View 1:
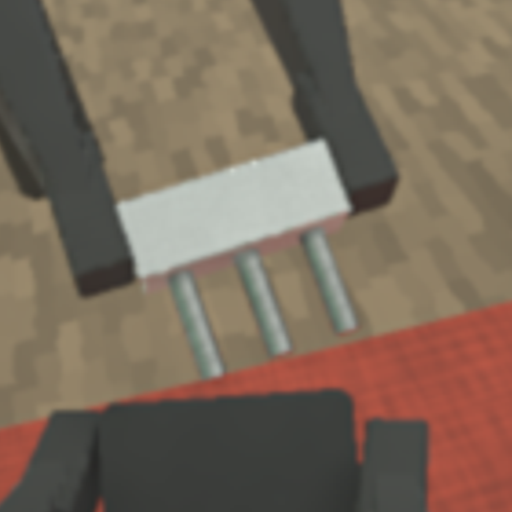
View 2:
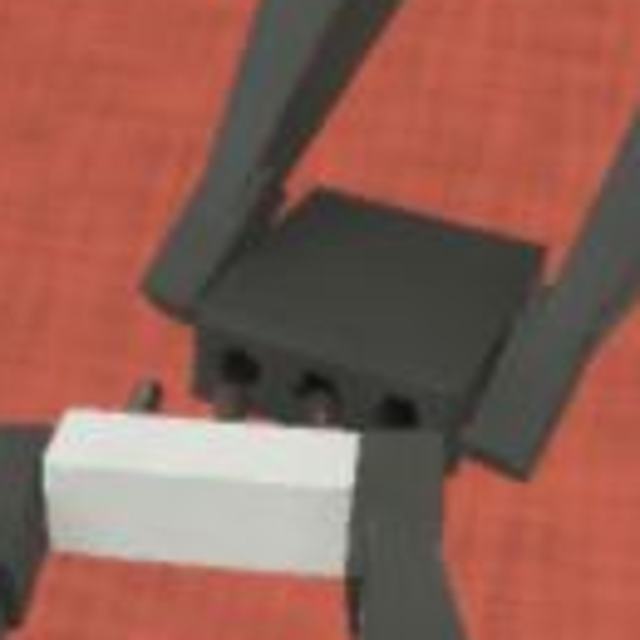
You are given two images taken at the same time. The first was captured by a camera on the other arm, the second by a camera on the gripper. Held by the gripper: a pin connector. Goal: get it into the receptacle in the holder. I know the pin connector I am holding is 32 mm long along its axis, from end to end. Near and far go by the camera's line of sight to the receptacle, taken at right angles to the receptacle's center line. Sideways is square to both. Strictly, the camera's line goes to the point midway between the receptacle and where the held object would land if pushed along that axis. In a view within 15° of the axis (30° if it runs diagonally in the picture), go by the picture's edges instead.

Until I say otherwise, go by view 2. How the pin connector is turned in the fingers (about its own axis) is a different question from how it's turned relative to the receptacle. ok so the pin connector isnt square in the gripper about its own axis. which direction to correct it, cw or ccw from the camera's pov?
ccw
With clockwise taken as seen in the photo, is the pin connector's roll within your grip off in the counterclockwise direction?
No
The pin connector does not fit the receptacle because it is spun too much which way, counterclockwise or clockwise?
counterclockwise
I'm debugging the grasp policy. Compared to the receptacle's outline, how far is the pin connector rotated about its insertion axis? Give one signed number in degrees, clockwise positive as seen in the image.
-4.6°
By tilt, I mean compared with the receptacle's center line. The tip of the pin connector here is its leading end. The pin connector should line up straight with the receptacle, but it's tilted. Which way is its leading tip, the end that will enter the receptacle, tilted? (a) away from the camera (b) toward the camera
a
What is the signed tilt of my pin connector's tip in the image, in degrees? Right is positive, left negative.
-11.2°
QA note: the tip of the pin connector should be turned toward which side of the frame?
Right
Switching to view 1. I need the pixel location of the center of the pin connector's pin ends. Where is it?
(282, 355)
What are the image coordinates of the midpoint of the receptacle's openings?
(230, 402)
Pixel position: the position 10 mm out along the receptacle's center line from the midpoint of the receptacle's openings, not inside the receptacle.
(227, 344)
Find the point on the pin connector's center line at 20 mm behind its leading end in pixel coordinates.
(242, 246)
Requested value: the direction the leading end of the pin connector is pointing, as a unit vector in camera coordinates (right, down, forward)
[0.36, 0.92, -0.17]
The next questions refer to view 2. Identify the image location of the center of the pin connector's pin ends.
(234, 399)
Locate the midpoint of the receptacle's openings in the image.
(315, 395)
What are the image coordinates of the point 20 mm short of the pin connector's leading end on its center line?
(211, 471)
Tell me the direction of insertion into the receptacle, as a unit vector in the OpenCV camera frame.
[0.30, -0.40, 0.86]
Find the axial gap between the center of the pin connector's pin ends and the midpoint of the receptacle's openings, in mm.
7.4
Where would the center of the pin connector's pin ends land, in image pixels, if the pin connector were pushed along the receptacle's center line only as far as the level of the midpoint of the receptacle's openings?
(255, 373)
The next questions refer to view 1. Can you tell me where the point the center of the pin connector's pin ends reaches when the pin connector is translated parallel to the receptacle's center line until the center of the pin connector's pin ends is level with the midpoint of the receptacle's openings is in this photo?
(285, 397)
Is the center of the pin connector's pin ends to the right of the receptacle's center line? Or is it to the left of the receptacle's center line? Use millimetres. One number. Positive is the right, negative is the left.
9.2
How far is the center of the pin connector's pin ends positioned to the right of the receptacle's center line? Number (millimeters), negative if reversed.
9.2
